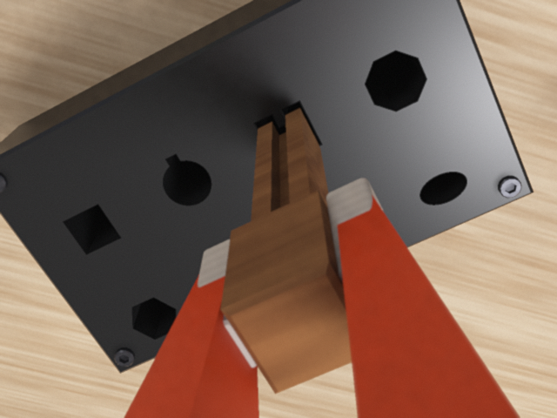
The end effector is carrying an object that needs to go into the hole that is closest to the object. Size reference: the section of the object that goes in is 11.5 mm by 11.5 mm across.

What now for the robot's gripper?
It's lined up and straight, so slide it straight in.
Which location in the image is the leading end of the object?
[289, 137]
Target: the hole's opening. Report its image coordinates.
[288, 134]
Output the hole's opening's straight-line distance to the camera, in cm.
17.4 cm
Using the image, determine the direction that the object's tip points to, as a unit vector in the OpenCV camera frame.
[0.00, -0.41, 0.91]
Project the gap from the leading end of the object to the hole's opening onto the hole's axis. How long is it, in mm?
4.1 mm
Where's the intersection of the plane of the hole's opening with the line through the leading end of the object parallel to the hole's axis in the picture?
[288, 132]
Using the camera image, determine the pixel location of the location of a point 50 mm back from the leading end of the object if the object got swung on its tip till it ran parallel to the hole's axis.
[294, 226]
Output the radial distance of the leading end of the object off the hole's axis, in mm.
0.4 mm
